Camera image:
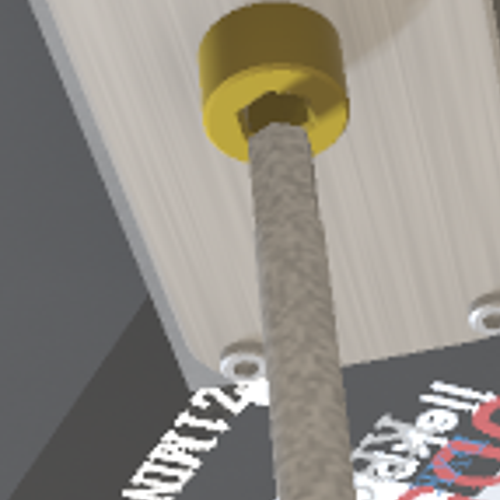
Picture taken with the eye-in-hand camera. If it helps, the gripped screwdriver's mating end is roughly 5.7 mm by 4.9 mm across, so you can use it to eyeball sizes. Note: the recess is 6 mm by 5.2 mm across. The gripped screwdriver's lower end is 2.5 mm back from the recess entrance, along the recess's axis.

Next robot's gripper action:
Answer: It's lined up and straight, so push it straight in.

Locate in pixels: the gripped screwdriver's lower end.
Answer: [279, 141]

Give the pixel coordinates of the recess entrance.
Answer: [277, 119]

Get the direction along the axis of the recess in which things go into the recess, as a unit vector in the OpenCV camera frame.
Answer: [-0.09, -0.72, 0.68]

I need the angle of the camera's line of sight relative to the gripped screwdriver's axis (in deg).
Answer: 47

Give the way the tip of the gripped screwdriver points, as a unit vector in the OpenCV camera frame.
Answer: [-0.09, -0.72, 0.69]

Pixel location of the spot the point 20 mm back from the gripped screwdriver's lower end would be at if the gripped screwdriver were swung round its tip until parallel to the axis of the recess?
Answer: [299, 332]

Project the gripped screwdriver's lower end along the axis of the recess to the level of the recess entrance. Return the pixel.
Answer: [277, 120]
